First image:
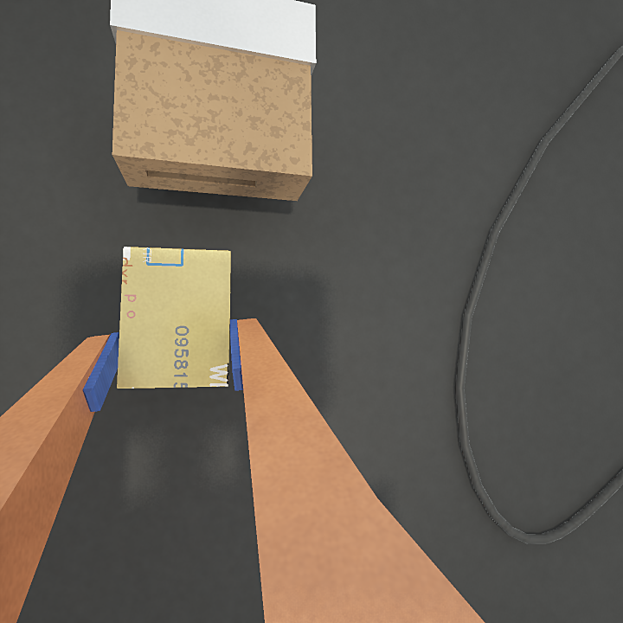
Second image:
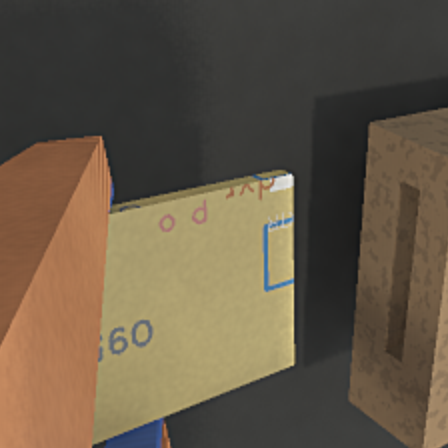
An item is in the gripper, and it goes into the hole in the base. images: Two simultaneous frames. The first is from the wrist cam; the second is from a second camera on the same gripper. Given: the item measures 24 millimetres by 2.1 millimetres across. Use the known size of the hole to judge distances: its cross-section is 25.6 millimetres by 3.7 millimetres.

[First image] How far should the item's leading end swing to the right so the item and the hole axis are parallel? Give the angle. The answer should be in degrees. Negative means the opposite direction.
-0.7
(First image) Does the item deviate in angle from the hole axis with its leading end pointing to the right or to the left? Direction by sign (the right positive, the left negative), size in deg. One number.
0.7
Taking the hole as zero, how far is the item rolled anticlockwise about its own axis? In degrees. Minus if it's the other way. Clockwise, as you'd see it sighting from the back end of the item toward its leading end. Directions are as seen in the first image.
5.1
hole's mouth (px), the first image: (203, 179)
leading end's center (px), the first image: (179, 249)
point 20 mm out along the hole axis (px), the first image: (202, 260)
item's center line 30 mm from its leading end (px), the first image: (175, 378)
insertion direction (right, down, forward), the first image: [-0.01, -1.00, 0.09]
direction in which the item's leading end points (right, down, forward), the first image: [-0.01, -0.99, 0.11]
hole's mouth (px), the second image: (401, 275)
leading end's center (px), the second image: (289, 270)
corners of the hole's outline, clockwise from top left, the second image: (400, 180), (420, 190), (401, 362), (384, 350)
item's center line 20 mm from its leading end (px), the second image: (129, 319)
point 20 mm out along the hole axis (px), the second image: (274, 319)
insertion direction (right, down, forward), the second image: [0.73, -0.24, 0.64]
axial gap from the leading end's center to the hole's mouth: 17 mm
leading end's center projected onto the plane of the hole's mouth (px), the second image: (399, 235)
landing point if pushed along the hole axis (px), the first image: (180, 178)
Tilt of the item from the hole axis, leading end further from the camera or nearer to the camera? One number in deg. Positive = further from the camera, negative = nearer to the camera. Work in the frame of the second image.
0.9
